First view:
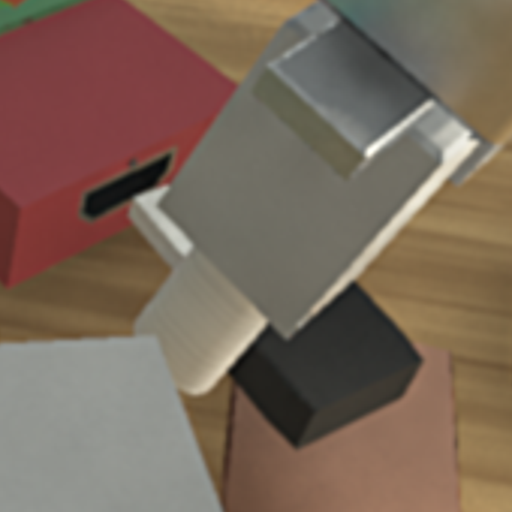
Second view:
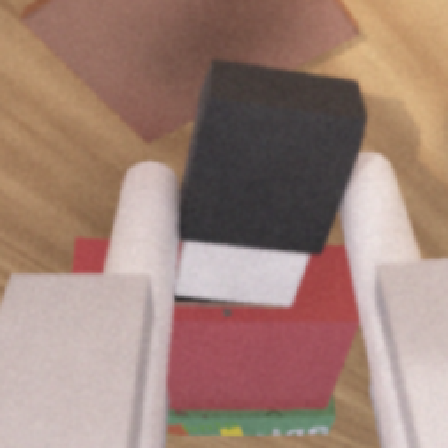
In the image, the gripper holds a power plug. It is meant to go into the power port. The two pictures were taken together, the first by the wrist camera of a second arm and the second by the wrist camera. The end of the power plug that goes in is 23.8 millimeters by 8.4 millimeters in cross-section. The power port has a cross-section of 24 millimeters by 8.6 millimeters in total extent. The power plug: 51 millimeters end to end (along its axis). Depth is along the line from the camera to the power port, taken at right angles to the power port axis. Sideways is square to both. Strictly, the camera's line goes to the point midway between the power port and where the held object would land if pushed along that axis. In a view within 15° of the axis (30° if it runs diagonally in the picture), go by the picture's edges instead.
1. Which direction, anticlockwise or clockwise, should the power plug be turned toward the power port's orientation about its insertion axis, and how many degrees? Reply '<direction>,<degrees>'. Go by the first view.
anticlockwise,2
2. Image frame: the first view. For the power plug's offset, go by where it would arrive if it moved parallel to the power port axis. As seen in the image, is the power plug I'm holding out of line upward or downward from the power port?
upward
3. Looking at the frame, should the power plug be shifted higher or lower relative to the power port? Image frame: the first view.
Lower
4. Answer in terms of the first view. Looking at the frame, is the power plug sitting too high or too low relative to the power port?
Too high
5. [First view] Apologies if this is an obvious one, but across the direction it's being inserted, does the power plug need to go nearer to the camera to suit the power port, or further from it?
further
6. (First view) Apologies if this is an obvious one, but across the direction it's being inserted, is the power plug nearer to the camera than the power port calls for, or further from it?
nearer
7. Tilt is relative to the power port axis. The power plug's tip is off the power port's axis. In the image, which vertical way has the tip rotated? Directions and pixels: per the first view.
Up
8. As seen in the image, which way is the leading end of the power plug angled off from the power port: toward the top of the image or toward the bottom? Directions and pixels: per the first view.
top
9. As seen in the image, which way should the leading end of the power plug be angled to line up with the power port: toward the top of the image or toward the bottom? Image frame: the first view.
bottom
